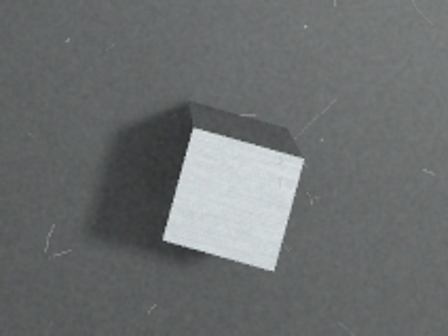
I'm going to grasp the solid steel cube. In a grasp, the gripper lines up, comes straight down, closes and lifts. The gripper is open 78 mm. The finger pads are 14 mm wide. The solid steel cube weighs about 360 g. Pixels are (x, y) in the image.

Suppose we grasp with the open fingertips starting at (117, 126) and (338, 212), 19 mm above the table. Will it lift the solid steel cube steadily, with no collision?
Yes.
